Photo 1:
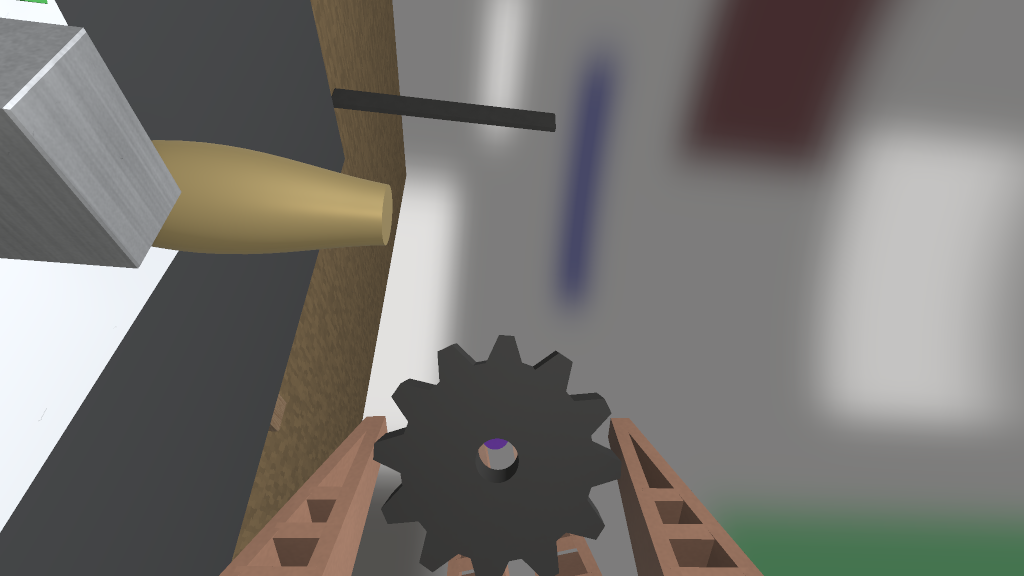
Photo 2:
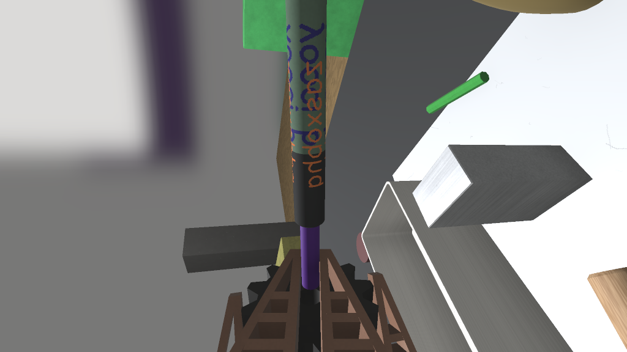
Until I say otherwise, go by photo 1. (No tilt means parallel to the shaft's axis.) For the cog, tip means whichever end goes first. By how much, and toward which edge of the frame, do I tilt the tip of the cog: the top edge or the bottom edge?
4° toward the bottom edge
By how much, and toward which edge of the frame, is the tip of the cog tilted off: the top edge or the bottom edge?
4° toward the top edge
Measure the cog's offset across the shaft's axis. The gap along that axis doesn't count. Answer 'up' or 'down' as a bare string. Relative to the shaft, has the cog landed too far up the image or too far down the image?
down
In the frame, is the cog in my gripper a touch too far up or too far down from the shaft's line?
down
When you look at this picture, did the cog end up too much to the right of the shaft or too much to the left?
right
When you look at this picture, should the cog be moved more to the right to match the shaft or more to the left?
left
